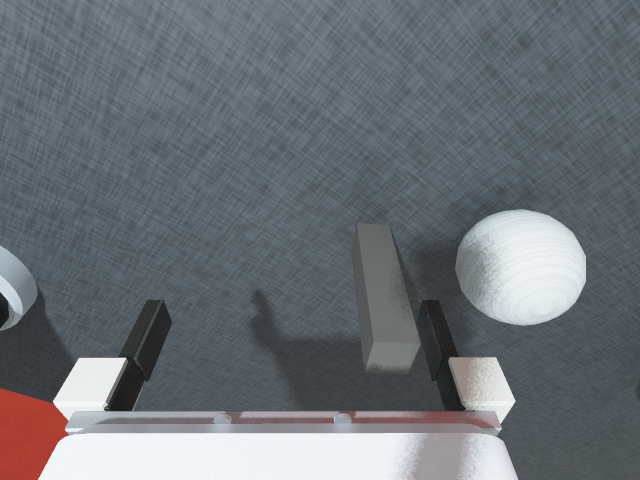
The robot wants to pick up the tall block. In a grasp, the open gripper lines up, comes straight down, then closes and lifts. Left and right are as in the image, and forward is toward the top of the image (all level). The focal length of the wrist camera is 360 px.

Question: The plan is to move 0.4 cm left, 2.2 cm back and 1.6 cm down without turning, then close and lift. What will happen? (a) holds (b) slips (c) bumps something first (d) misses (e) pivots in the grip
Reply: c

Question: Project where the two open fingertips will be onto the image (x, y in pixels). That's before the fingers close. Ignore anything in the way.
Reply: (182, 315) and (395, 315)

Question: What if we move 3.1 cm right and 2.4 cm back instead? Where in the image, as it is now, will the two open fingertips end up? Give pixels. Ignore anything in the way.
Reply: (251, 346) and (478, 346)

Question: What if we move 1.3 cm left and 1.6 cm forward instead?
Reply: (123, 282) and (392, 282)

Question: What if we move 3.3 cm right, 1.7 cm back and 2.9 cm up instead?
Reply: (242, 400) and (515, 400)

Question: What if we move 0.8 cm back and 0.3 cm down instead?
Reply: (175, 318) and (414, 318)
